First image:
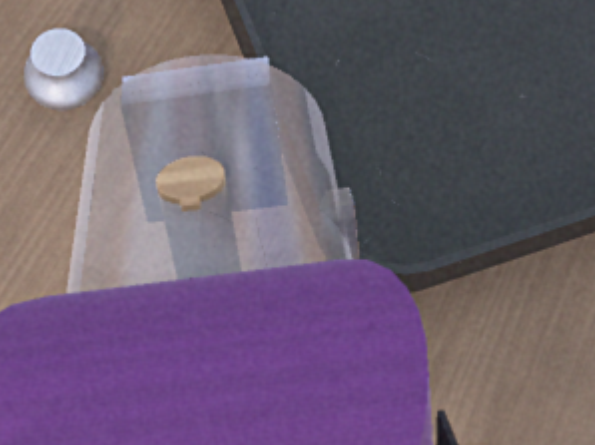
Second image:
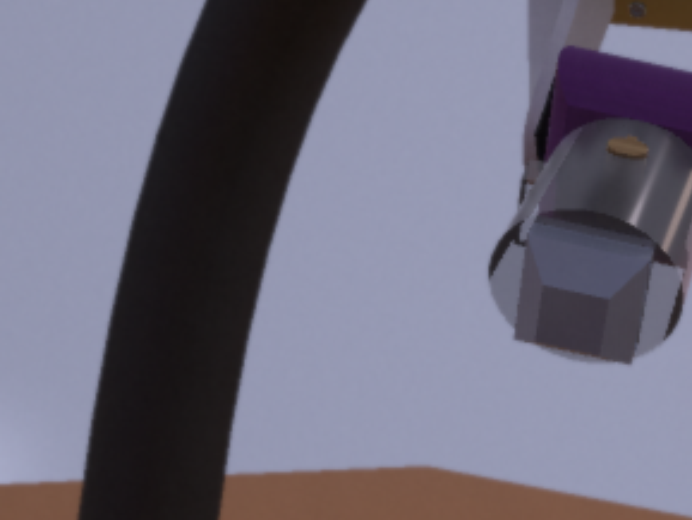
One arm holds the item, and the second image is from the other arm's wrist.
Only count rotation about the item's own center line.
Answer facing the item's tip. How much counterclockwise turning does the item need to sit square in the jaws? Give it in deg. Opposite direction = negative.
8
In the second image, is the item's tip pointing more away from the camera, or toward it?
toward
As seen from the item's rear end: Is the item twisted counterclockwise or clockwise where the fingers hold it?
counterclockwise
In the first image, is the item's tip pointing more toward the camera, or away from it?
away
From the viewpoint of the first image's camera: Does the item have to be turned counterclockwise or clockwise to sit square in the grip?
clockwise
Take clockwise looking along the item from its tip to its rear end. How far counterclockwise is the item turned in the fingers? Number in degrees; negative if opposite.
-8
